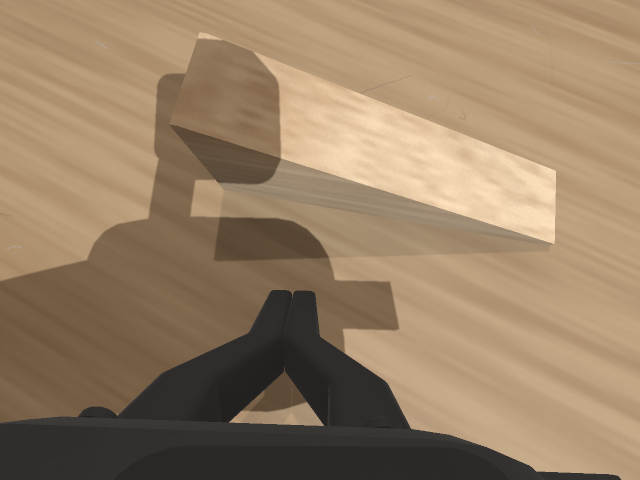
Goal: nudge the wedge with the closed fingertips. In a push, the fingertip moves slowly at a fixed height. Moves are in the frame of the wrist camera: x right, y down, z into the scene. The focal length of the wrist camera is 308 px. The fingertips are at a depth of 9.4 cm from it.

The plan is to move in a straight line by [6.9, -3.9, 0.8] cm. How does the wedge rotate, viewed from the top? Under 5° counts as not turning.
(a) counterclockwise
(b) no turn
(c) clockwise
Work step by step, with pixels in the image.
The push goes from [292, 309] to [503, 187].
In the image, it goes mostly right.
The center of mass is at [343, 156].
The push's line passes below the center of mass.
Pushing right, below the center of mass, turns it counterclockwise.
Answer: a

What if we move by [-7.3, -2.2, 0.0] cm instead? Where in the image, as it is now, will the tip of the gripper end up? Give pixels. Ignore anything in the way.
[53, 238]

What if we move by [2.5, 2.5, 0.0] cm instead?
[374, 392]

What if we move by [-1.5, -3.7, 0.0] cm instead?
[244, 188]
